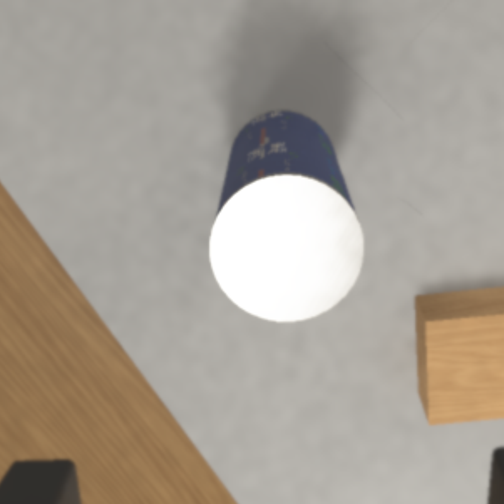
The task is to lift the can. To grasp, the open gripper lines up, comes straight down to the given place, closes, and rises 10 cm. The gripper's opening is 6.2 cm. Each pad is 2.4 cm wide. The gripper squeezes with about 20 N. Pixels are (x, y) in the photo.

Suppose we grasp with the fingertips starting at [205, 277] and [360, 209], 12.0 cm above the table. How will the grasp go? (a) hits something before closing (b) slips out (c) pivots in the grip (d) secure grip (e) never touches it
d
